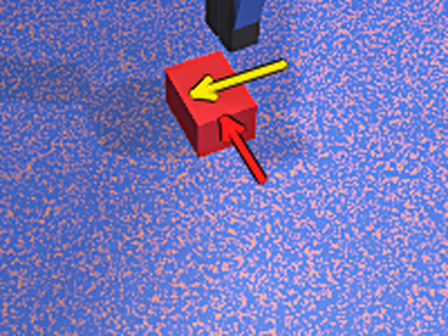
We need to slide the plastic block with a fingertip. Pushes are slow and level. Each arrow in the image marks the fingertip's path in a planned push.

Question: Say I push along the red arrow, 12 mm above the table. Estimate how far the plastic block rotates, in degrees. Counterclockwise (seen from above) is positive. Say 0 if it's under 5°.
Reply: 0
